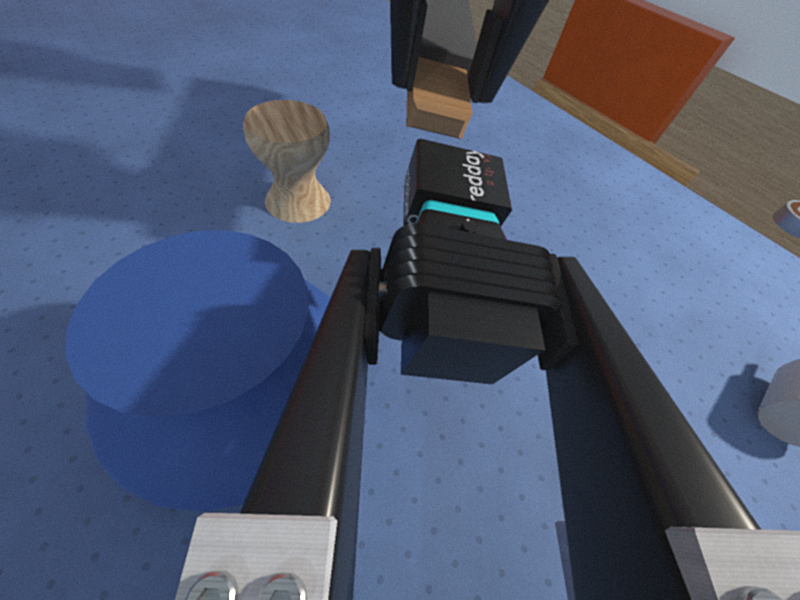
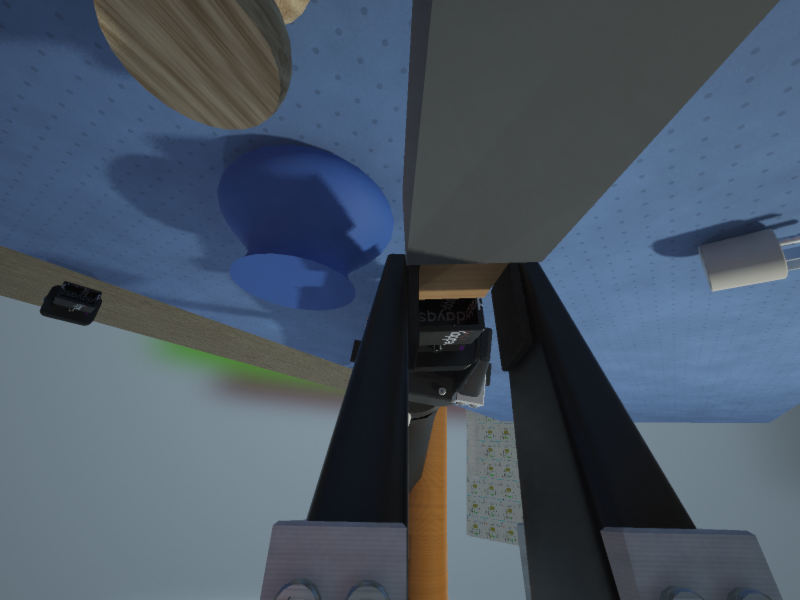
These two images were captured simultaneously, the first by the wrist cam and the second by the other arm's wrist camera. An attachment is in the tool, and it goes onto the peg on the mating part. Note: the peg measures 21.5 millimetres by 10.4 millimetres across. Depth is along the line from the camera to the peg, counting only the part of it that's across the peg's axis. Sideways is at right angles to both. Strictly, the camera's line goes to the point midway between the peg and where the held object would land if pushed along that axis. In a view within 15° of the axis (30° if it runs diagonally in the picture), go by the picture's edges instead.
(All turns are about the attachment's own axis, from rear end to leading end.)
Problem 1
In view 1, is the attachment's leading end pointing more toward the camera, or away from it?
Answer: Away
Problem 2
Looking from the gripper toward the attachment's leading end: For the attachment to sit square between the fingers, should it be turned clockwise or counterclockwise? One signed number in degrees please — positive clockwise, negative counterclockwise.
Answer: -12
